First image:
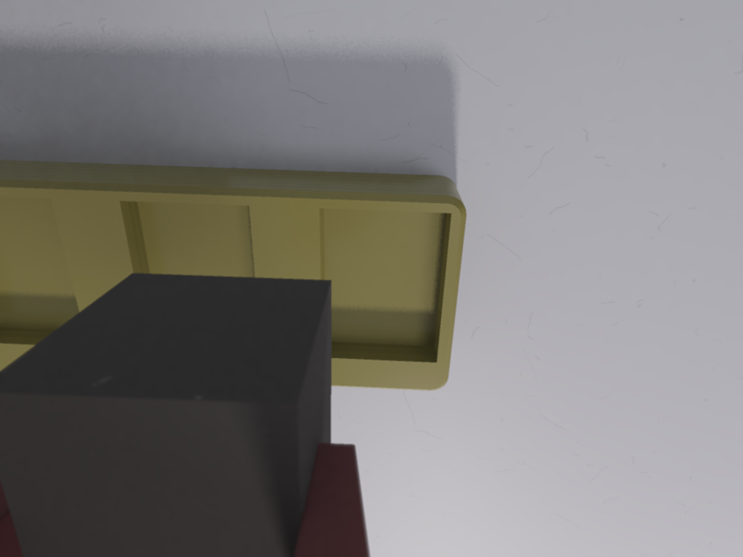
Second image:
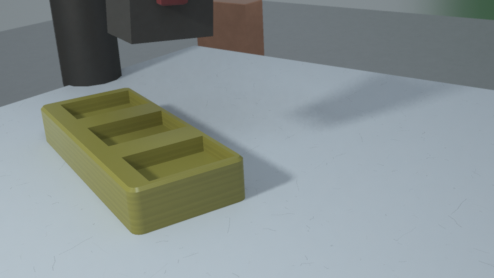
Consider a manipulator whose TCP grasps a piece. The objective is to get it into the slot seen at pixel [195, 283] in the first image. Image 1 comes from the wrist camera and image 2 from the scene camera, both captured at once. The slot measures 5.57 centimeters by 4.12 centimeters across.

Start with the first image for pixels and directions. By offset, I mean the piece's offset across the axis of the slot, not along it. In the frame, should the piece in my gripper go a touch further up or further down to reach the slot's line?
down

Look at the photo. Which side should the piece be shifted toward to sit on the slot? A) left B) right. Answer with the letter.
A

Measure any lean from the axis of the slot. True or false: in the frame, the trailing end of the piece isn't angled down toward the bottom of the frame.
True
